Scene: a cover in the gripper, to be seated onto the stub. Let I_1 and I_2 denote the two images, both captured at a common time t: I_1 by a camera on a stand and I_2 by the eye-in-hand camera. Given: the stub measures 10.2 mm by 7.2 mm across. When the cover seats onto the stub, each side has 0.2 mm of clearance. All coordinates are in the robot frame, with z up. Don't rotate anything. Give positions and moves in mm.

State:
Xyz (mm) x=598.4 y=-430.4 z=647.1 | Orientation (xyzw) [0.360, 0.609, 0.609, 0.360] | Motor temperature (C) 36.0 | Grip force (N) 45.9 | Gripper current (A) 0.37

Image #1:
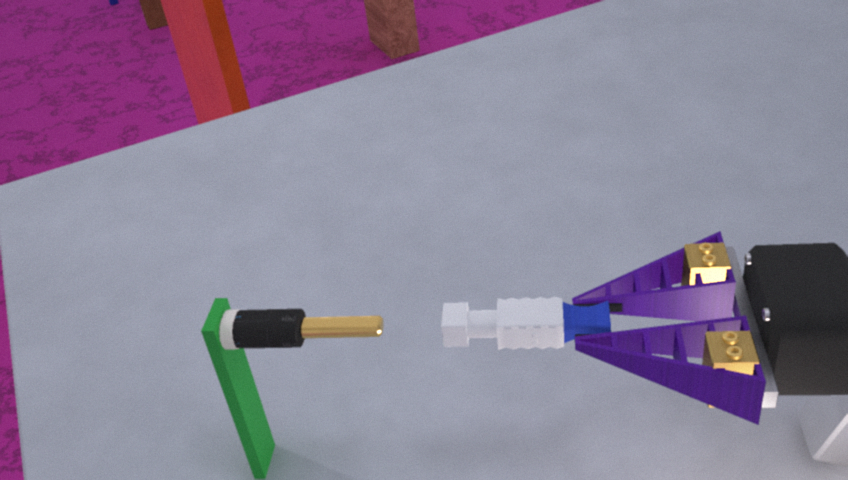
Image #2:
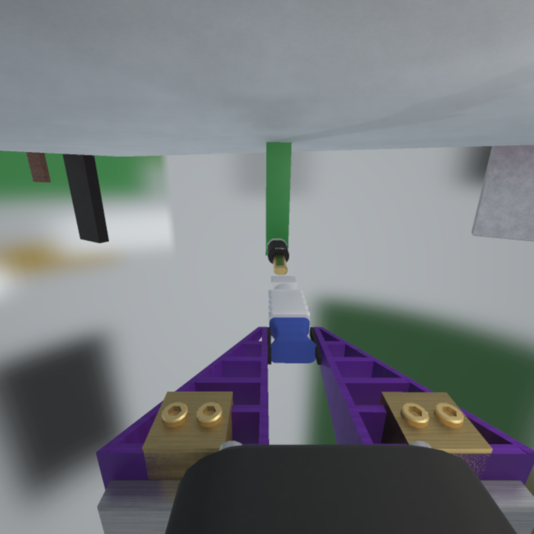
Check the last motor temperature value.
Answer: 36.0 C
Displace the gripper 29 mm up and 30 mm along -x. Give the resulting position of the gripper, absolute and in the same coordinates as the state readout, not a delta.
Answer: x=568.4 y=-430.4 z=676.1
